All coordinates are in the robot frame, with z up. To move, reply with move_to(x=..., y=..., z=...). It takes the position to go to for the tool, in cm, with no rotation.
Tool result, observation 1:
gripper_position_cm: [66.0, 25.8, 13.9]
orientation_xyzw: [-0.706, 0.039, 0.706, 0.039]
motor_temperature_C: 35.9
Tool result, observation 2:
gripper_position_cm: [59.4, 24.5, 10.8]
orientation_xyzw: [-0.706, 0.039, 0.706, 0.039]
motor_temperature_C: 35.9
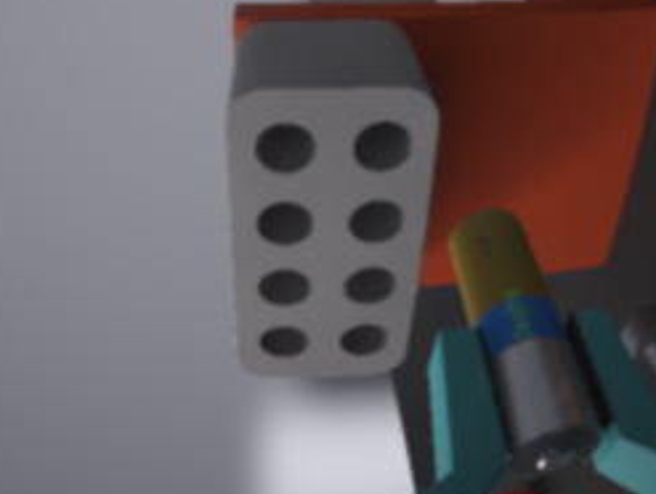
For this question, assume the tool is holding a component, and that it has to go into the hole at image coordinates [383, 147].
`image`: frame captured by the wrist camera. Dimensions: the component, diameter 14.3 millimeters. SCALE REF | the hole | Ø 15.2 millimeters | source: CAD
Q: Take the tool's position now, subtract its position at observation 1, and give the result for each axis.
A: [-6.6, -1.3, -3.1]
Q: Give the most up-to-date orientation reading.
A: [-0.706, 0.039, 0.706, 0.039]
